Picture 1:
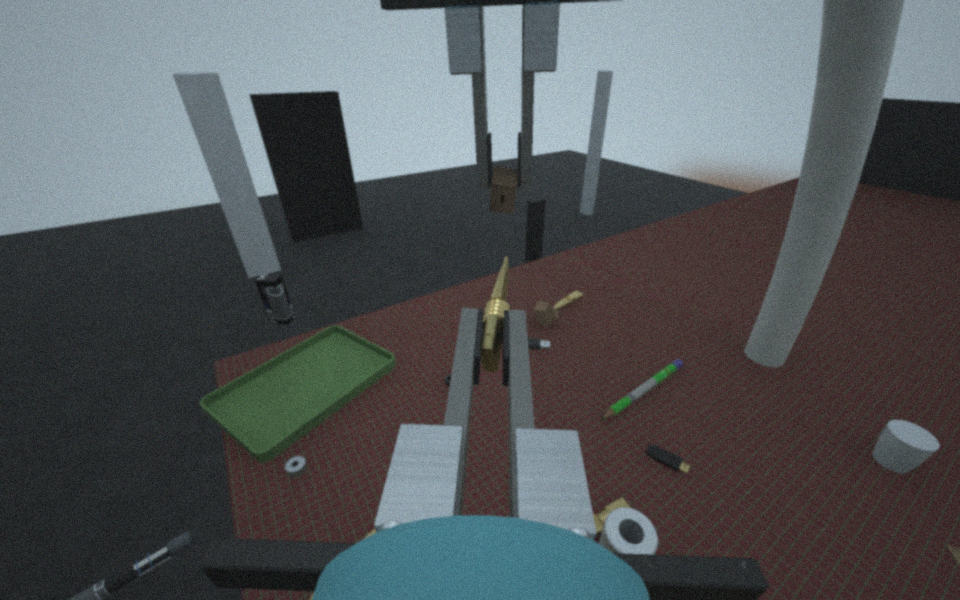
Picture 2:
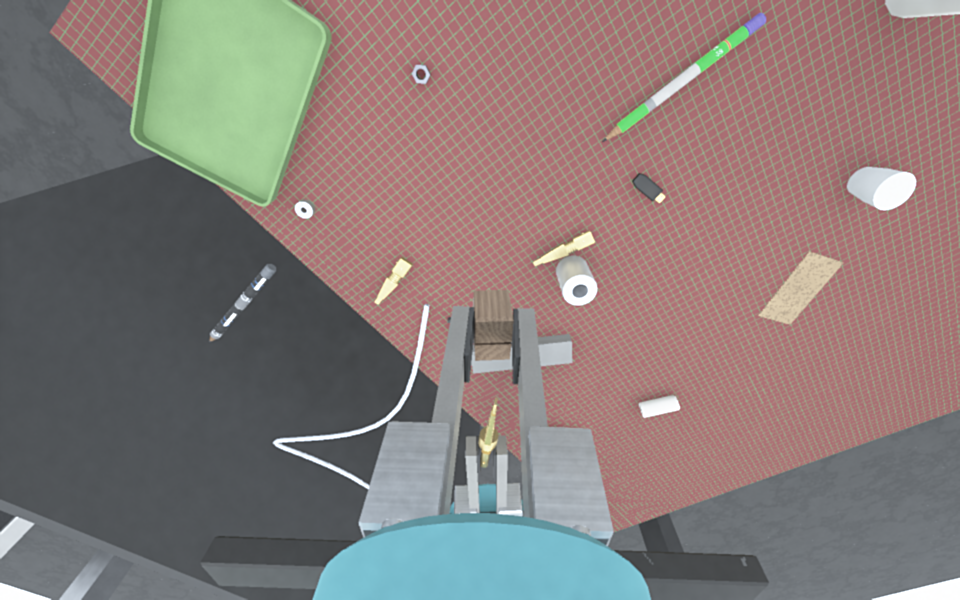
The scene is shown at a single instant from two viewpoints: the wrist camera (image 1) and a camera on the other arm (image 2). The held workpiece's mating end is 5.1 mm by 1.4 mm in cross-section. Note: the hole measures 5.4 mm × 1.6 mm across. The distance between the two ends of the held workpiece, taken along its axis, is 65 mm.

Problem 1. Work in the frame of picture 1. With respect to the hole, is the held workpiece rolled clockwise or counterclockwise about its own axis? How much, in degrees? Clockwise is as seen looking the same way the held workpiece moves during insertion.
Can't tell exactly from this view: somewhere between 5° counterclockwise and 33° counterclockwise. I'd look again from closer, or from another side.
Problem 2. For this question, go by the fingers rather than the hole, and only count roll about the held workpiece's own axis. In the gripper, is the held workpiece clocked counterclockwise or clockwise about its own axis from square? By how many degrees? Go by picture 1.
Unclear from this view: somewhere between 5° clockwise and 23° counterclockwise. I'd look again from closer, or from another side.
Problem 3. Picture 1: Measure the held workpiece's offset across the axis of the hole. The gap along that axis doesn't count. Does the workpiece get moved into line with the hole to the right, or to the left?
left
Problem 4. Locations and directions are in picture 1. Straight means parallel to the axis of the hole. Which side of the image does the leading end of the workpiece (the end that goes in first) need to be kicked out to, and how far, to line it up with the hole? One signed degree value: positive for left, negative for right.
4°
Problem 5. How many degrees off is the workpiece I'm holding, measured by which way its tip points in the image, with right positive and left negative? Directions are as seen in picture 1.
4°
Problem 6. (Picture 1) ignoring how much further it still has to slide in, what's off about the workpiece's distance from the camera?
it's too far
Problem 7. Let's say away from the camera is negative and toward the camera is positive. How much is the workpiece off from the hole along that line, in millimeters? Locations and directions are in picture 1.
-6.2 mm
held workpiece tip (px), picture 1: [506, 260]
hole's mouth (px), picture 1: [502, 199]
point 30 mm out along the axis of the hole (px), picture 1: [500, 224]
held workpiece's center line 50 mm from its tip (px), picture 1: [493, 331]
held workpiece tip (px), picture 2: [495, 401]
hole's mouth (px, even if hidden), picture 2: [490, 344]
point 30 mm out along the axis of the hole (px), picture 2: [488, 385]
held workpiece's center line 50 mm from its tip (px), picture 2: [487, 445]
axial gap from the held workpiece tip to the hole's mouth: 0.0534 m
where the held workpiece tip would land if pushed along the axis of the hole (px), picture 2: [500, 334]
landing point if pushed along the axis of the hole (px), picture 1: [510, 209]
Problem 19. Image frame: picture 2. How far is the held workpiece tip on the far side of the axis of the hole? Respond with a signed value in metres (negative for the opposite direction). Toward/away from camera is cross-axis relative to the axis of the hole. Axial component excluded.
+0.0068
